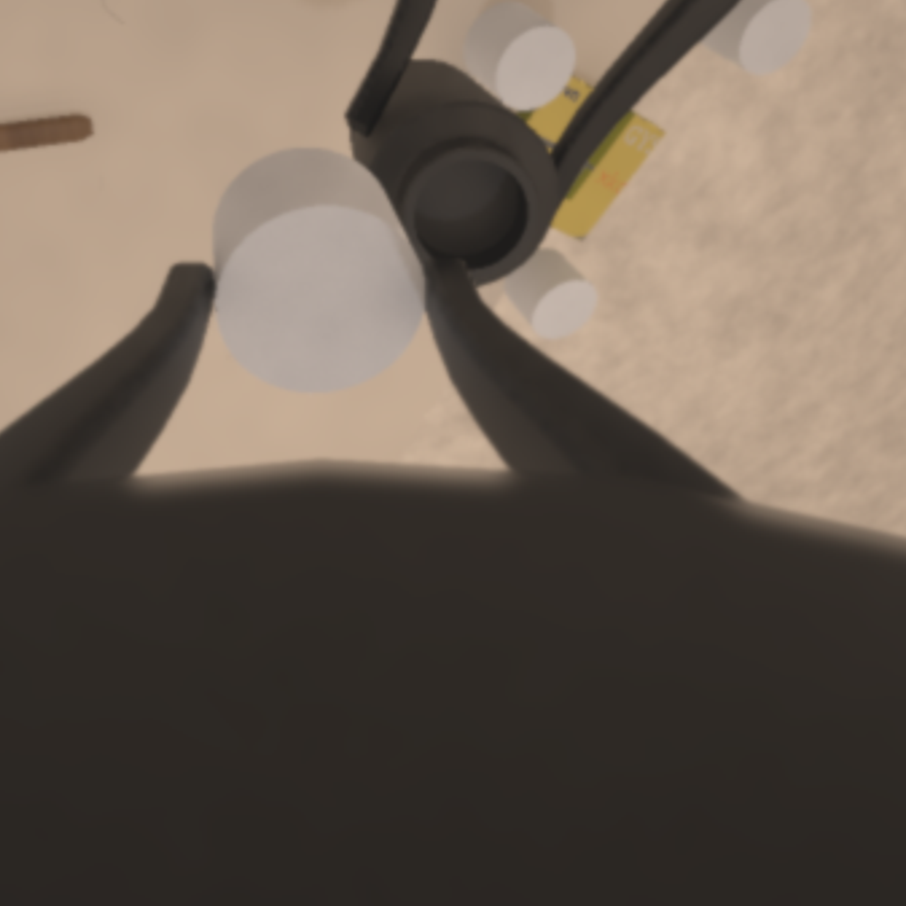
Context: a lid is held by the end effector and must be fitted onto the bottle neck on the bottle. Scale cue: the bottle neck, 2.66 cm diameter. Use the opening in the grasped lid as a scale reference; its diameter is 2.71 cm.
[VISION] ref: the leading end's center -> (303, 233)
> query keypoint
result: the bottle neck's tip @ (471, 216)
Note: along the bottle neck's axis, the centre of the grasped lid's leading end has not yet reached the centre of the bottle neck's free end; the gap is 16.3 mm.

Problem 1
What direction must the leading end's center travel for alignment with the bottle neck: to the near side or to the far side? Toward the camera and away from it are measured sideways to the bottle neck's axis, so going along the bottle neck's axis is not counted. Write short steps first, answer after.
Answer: Leading end at (303, 233), bottle neck at (471, 216)
Gap along the axis ≈ 16.3 mm
Pushed straight on, it lands at (303, 208)
Its miss has a component of 53.8 px to the near side
Scale that way ≈ 5.06 px/mm
Offset = 53.8 / 5.06 = 10.6 mm
Answer: far side

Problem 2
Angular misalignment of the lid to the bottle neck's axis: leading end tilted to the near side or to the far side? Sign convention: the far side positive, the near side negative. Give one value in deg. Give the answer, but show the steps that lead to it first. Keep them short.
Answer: Leading end at (303, 233)
20 mm back along its center line: (316, 285)
If it were straight, that would be at (301, 270)
The difference has a component of 18.8 px to the far side
At about 6.16 px/mm, that's 18.8 / 6.16 = 3.1 mm
Its back end leans asin(3.1 / 20) = 9° that way, so its leading end points to the near side
Answer: -9

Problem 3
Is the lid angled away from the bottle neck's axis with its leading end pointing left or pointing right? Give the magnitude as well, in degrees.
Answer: 4 degrees left
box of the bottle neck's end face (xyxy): [404, 149, 538, 279]
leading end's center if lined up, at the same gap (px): (486, 241)
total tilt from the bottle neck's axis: 10 degrees
